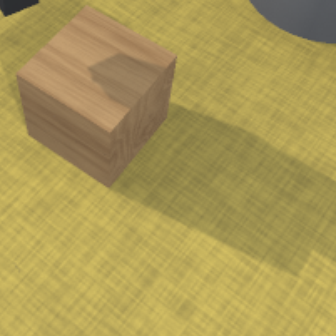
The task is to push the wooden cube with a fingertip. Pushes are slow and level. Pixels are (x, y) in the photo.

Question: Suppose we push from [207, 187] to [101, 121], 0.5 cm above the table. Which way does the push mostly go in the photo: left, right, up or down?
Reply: left

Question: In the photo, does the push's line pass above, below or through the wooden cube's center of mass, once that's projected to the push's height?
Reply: Through it

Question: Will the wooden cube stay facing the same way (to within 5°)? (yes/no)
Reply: yes
